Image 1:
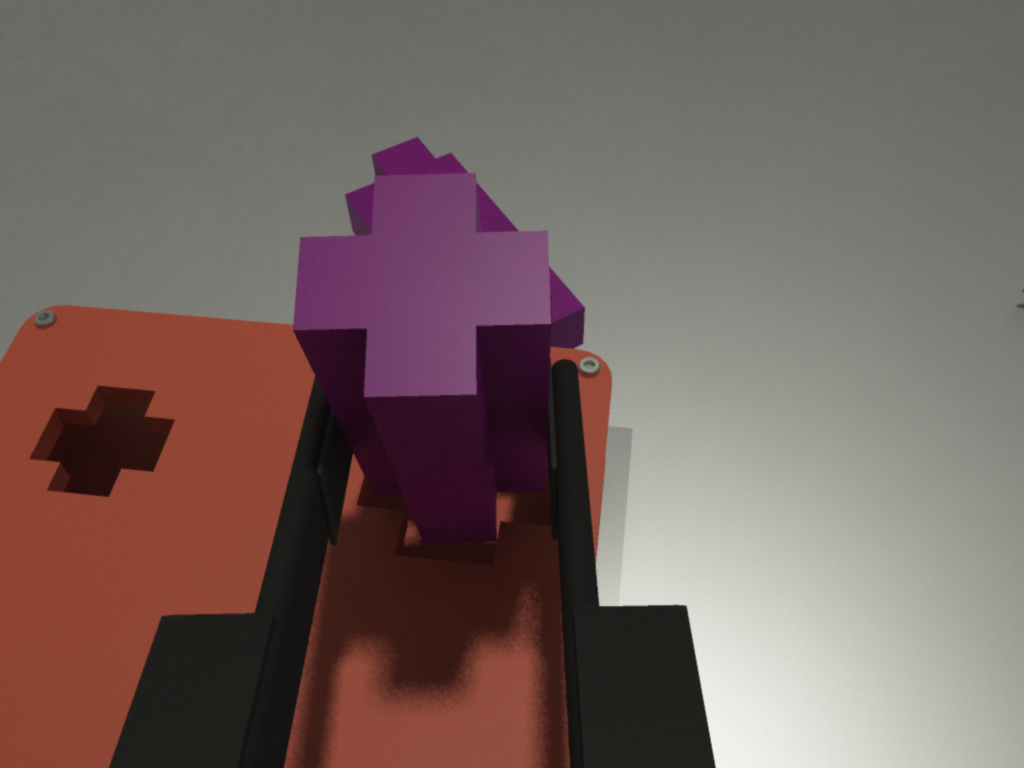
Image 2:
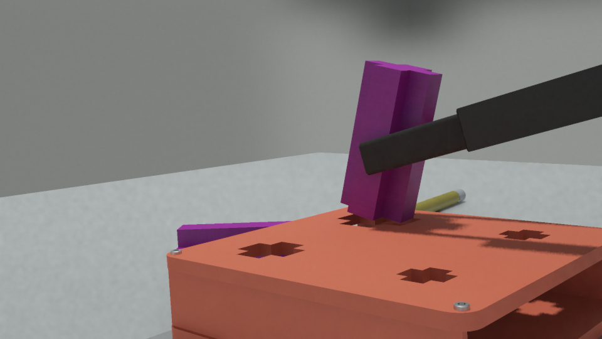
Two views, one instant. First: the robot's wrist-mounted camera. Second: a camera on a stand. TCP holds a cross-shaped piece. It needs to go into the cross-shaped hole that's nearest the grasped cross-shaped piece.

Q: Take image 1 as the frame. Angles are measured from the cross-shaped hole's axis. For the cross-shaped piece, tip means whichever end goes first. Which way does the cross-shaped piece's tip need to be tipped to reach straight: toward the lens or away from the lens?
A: Toward the lens, by 13.8°.

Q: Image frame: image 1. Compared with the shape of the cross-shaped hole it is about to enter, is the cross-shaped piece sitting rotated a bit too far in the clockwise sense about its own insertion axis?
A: No

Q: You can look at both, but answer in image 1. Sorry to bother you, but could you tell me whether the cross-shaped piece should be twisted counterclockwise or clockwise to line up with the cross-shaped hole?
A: Clockwise

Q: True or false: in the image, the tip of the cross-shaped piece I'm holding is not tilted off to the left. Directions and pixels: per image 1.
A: True

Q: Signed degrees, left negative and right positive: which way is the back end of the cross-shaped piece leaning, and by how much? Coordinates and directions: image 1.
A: -1.6°

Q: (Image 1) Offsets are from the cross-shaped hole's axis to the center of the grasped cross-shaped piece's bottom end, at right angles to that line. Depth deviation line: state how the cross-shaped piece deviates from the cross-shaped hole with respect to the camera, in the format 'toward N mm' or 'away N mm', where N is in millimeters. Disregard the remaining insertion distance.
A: away 1.1 mm

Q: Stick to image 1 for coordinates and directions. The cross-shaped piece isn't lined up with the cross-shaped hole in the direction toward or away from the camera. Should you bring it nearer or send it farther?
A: Nearer
